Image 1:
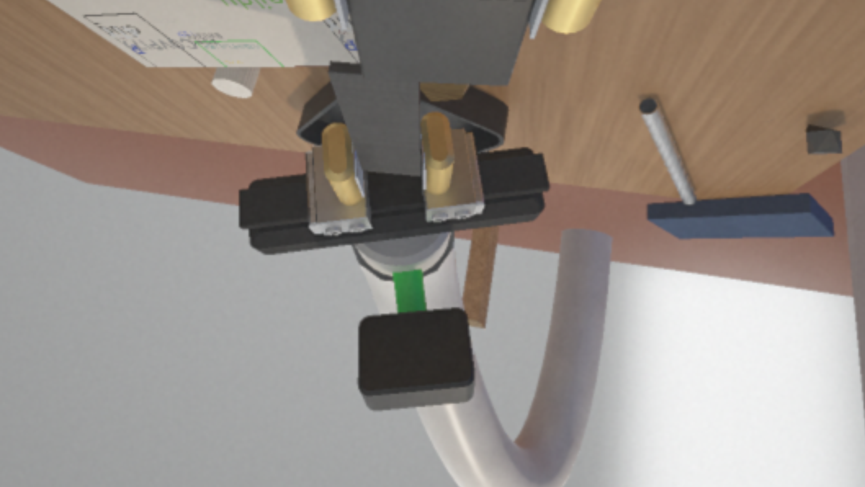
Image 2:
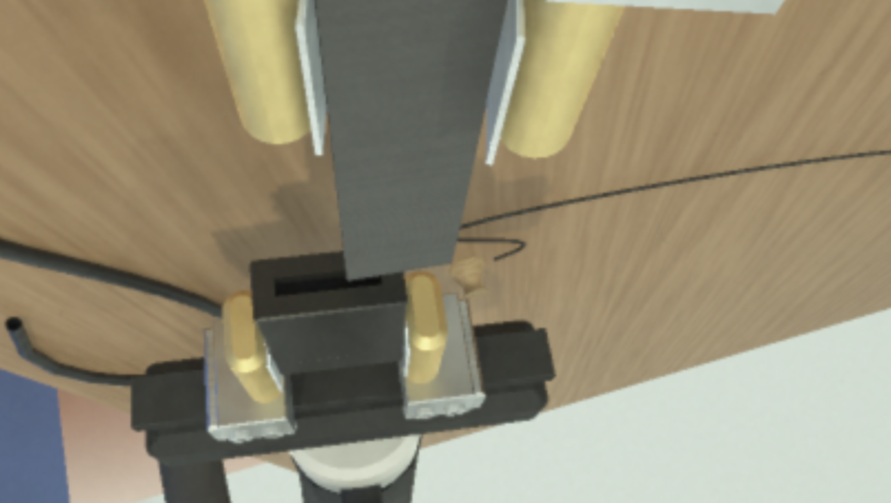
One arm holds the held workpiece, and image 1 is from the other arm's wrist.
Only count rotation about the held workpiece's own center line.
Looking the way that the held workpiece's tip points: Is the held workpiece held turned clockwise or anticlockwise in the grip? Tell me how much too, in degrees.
13° anticlockwise

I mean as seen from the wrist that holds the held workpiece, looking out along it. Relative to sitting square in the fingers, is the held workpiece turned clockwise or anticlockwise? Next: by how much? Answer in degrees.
13° anticlockwise

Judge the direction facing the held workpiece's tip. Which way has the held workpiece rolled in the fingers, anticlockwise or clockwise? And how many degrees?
13° clockwise

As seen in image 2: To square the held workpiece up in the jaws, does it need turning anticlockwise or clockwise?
Clockwise
